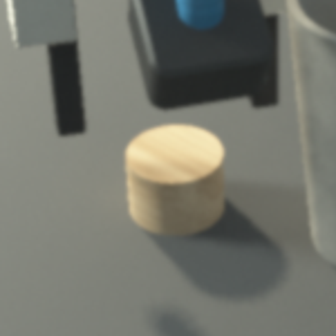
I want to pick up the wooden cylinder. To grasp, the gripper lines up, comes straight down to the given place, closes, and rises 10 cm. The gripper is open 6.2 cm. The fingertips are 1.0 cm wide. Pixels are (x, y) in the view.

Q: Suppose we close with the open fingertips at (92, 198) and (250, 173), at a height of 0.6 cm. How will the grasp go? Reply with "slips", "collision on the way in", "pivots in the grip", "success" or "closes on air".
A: success
